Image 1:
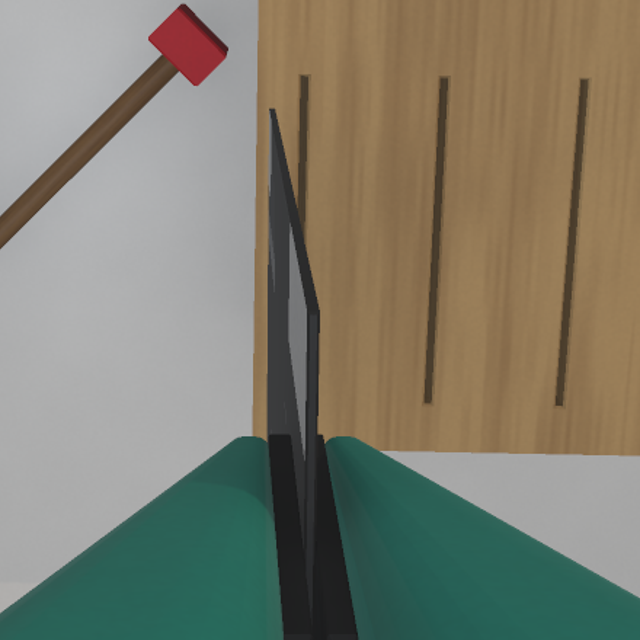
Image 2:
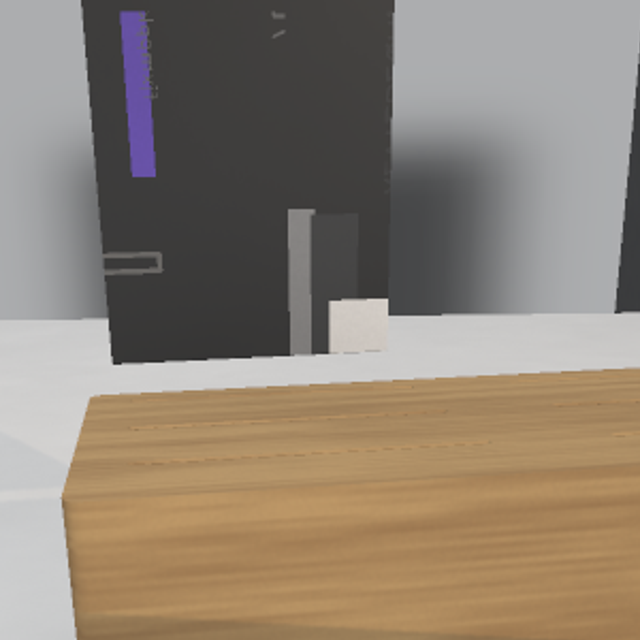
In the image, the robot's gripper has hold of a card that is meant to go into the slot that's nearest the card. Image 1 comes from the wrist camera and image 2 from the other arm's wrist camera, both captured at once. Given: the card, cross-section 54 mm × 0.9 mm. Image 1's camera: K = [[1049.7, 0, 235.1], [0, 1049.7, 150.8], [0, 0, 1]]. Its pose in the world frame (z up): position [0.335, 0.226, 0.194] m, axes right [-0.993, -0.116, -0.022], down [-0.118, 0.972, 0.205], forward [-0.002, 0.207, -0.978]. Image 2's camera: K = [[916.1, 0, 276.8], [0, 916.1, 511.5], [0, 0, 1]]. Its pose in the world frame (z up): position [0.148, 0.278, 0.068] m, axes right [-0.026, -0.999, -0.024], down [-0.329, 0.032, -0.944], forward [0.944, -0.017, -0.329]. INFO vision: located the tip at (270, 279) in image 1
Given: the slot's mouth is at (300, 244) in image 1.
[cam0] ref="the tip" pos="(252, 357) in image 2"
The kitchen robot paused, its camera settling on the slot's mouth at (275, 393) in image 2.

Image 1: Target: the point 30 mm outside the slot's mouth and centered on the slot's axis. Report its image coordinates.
(309, 310)

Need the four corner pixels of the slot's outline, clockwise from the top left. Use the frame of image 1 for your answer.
(300, 83), (308, 83), (300, 396), (293, 396)

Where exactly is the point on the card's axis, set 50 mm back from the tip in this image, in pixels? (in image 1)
(285, 429)

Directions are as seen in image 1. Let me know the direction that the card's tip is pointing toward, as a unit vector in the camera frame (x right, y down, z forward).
[0.00, -0.21, 0.98]

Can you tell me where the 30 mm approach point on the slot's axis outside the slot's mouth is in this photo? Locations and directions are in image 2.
(271, 231)

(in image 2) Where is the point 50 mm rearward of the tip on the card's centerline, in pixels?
(243, 75)

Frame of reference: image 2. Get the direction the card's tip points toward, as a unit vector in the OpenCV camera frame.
[0.02, 0.94, 0.35]

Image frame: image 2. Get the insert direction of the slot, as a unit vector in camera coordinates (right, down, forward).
[0.02, 0.94, 0.33]

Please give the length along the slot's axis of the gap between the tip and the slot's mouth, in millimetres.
6 mm

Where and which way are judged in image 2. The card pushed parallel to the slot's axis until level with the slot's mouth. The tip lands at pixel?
(253, 389)

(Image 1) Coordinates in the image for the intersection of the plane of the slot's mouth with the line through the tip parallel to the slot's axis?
(270, 266)

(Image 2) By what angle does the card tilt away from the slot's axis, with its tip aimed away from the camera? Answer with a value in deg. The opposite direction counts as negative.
1

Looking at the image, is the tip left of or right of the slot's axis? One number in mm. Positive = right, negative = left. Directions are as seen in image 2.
-4

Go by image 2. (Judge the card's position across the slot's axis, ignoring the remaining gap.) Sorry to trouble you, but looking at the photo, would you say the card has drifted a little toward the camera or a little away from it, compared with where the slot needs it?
away

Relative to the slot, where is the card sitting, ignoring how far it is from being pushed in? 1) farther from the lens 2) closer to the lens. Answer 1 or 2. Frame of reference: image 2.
1

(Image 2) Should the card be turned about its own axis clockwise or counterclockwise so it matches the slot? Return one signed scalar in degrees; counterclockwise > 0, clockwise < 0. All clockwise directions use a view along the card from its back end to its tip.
-1

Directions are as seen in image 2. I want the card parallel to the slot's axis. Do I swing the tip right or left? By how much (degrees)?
0°

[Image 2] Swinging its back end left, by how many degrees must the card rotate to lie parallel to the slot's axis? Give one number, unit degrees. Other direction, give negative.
0
